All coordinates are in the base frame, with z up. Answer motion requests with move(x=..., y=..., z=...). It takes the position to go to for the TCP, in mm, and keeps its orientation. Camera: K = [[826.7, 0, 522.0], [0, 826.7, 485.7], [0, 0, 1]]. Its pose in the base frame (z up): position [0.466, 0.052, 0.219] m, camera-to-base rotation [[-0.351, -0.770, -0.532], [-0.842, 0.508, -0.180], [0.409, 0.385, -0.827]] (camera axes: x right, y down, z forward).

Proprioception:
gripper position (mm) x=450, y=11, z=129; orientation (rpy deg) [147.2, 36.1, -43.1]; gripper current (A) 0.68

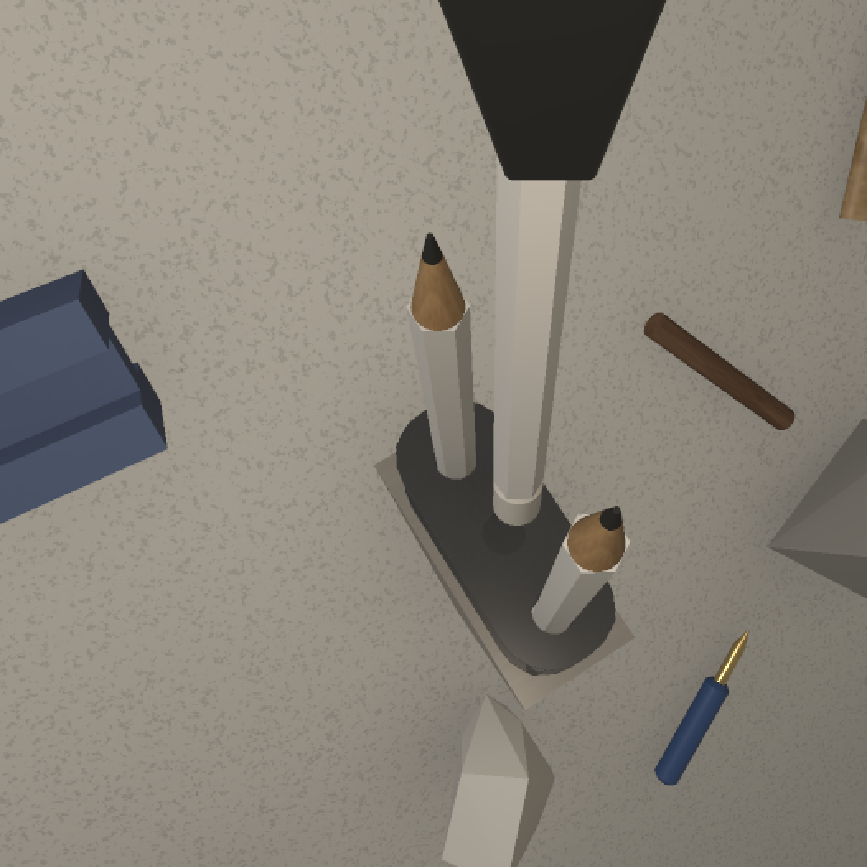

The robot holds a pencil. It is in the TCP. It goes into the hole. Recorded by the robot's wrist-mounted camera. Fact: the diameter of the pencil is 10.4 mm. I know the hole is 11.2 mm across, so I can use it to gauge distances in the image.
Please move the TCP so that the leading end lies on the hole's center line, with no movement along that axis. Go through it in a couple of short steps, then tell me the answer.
Now at x=450, y=11, z=129
Move by x=1, y=2, z=-1
x: 450 + 1 = 451
y: 11 + 2 = 13
z: 129 - 1 = 128
Final answer: move(x=451, y=13, z=128)
